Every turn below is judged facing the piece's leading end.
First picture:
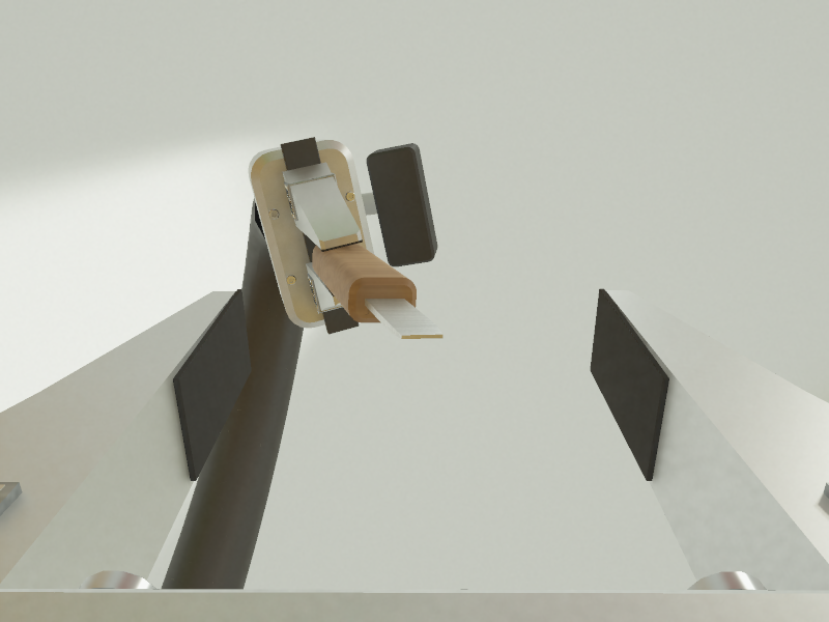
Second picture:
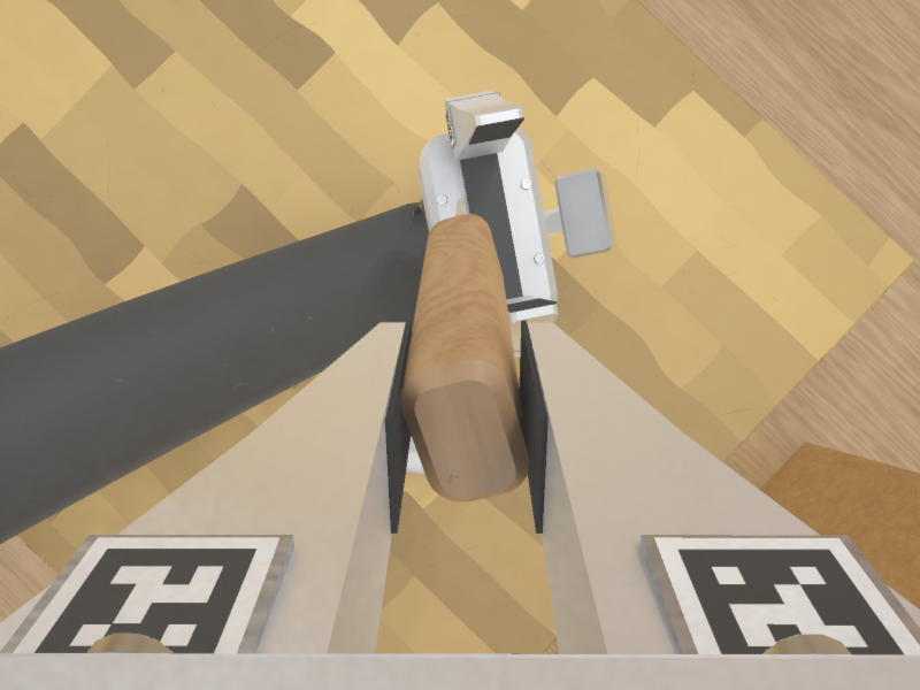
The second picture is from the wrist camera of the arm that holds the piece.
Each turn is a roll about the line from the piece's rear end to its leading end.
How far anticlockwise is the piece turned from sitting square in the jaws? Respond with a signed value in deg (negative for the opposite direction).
-15

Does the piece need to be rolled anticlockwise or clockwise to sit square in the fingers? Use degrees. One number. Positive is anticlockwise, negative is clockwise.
+15
